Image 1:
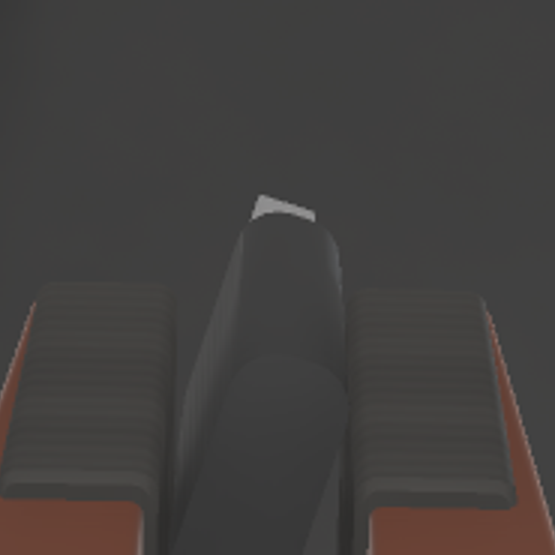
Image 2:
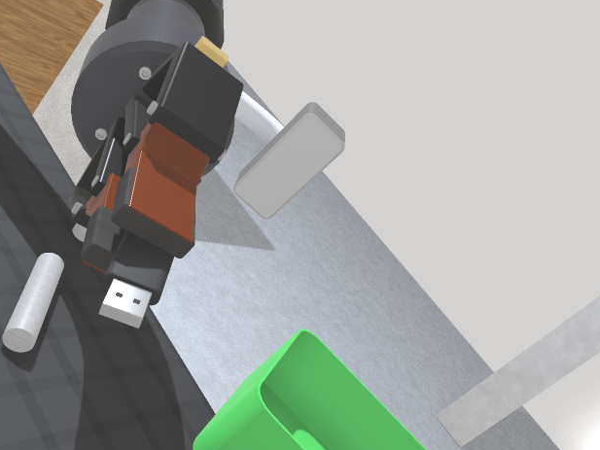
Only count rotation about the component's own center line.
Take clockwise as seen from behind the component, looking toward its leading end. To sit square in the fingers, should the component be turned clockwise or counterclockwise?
counterclockwise
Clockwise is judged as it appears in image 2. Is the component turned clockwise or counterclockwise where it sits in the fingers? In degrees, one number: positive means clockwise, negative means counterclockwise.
-17
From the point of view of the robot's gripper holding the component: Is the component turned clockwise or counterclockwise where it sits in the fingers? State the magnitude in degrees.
17° clockwise
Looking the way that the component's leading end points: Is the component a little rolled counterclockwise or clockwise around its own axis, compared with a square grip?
clockwise
